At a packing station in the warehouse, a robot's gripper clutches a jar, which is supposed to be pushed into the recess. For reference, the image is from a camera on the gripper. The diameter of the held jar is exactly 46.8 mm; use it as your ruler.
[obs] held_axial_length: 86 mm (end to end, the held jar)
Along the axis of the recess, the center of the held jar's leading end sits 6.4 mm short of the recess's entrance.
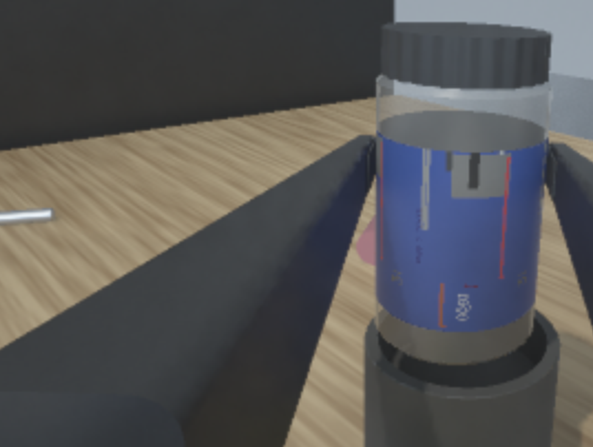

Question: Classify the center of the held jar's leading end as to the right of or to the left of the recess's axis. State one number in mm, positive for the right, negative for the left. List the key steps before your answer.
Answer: Bottom at (454, 321), recess at (462, 334)
Gap along the axis ≈ 6.4 mm
Pushed straight in, it lands at (453, 340)
Its miss has a component of 9.0 px to the left
Scale that way ≈ 3.29 px/mm
Offset = 9.0 / 3.29 = 2.7 mm
Answer: -2.7

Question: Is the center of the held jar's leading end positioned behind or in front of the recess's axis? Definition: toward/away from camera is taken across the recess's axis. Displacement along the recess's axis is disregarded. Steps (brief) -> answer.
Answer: Bottom at (454, 321), recess at (462, 334)
Gap along the axis ≈ 6.4 mm
Pushed straight in, it lands at (453, 340)
Its miss has a component of 6.8 px toward the viewer
Scale that way ≈ 1.85 px/mm
Offset = 6.8 / 1.85 = 3.7 mm
Answer: in front
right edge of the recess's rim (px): (546, 337)
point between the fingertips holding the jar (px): (461, 156)
